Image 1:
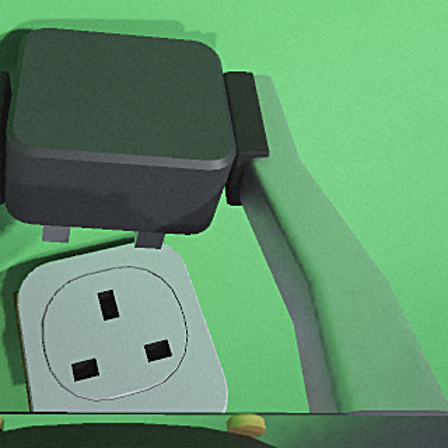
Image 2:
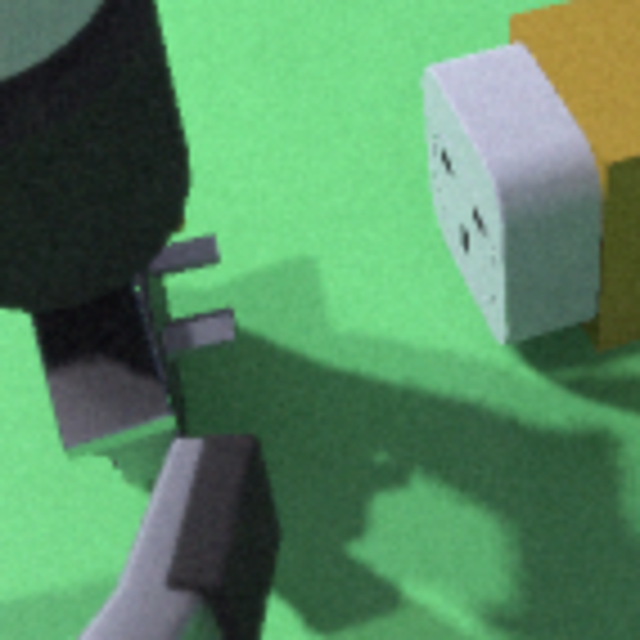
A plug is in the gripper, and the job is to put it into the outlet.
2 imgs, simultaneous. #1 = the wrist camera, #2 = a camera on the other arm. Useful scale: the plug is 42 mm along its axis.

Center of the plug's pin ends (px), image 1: (102, 205)
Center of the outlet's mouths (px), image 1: (114, 328)
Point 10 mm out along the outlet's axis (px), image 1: (114, 312)
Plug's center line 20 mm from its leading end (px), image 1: (111, 153)
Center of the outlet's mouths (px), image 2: (464, 218)
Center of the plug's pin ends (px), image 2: (231, 306)
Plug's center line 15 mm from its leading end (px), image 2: (170, 320)
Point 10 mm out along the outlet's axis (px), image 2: (425, 229)
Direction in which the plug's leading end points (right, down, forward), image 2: [0.96, -0.21, 0.20]
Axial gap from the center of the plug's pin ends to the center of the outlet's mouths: 60.4 mm
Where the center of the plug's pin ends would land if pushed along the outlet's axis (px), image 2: (467, 234)
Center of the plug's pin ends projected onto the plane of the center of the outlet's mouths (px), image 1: (104, 317)

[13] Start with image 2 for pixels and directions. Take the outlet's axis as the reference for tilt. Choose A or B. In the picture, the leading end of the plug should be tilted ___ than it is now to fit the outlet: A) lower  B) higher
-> B

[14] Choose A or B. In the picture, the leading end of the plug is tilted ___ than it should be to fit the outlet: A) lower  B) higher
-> A

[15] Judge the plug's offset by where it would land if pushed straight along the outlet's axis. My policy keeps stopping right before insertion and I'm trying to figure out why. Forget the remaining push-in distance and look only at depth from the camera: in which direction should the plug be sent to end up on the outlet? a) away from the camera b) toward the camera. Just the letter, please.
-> b

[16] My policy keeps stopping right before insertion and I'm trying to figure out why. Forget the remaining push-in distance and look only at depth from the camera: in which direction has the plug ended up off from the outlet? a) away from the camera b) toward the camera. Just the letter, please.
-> a

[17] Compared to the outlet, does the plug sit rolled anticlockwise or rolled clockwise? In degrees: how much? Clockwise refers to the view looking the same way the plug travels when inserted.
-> Clockwise, 14 degrees

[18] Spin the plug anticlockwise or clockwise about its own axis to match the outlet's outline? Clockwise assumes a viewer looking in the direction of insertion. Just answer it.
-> Anticlockwise

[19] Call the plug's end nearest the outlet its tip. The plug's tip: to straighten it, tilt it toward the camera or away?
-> Away, by 5°.

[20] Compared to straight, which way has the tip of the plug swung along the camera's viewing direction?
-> Toward the camera
